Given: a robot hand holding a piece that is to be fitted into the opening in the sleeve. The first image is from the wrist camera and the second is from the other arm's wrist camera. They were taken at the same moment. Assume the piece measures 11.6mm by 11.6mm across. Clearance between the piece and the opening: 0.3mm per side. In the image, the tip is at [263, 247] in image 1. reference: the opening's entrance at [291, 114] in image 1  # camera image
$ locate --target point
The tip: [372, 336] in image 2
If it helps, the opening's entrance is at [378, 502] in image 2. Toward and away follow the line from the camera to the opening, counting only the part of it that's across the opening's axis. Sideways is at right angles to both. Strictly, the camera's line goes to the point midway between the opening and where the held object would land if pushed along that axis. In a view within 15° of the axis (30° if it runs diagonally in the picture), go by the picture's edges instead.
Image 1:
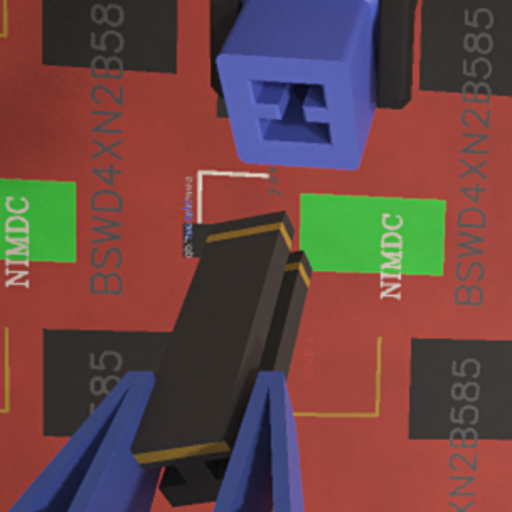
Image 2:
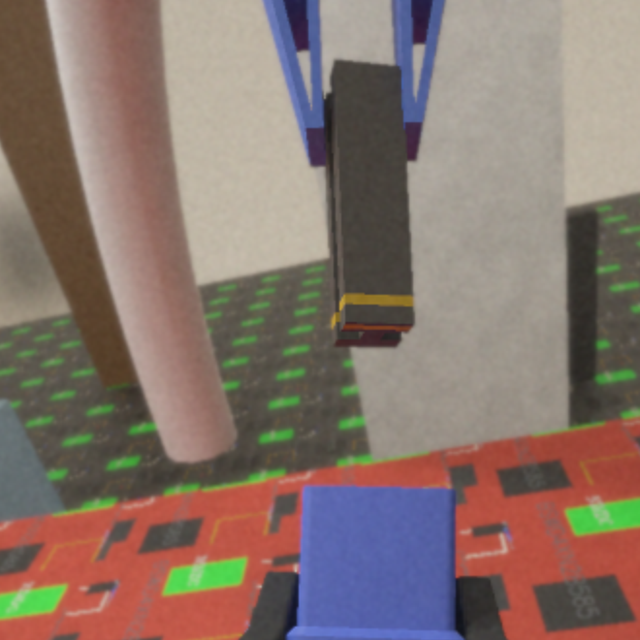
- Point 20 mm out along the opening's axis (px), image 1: [262, 188]
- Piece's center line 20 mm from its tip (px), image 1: [237, 335]
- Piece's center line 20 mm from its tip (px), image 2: [366, 221]
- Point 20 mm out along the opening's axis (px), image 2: [382, 381]
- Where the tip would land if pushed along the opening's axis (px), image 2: [367, 506]
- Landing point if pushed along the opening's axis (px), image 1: [304, 133]
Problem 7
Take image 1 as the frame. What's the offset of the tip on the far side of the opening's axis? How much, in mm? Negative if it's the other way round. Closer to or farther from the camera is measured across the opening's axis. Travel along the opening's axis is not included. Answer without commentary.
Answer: 2.6
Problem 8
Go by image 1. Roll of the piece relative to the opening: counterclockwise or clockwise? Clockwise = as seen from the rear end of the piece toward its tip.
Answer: Counterclockwise
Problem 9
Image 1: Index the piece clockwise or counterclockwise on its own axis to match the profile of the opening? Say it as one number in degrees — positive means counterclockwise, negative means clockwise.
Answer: -14.0
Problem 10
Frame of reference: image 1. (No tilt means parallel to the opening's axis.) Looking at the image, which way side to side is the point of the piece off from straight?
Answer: Left
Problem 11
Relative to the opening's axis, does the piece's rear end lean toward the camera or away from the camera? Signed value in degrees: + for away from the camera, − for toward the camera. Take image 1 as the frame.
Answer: -6.2
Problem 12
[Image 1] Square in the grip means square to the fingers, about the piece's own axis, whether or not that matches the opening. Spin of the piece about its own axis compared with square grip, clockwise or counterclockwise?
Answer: Counterclockwise
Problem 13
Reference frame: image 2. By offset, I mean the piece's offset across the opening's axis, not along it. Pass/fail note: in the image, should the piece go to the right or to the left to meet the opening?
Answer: To the right
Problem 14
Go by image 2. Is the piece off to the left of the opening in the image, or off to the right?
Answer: It's off to the left.
